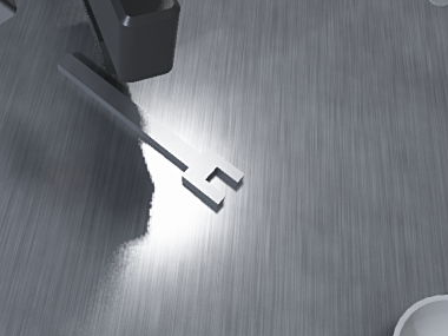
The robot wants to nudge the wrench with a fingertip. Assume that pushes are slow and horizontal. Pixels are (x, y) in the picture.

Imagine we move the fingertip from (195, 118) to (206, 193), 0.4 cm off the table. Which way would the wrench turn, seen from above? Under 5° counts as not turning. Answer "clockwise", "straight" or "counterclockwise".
clockwise
